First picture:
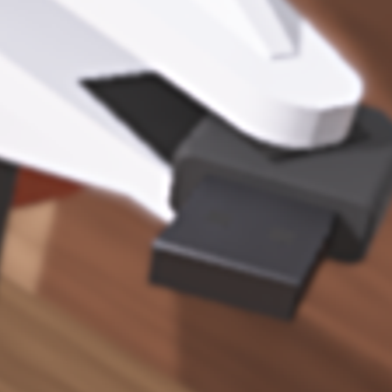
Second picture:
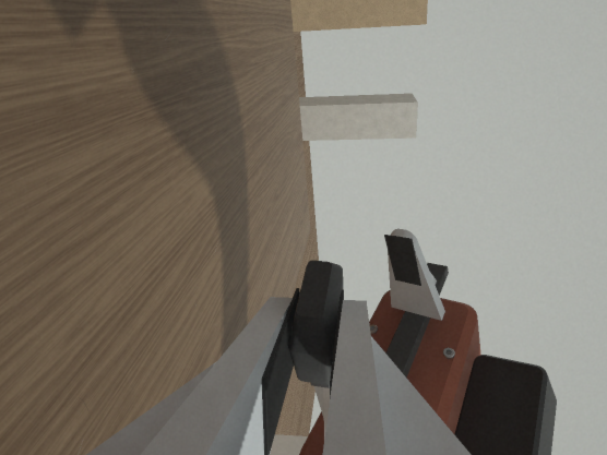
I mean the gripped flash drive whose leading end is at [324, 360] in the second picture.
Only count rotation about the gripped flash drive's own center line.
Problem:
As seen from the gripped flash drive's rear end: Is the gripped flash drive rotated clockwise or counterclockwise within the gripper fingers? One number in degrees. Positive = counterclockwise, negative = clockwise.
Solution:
-5
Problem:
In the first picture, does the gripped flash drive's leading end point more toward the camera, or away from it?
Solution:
Toward
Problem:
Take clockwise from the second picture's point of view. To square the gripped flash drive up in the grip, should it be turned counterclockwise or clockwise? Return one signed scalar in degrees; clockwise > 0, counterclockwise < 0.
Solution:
-5
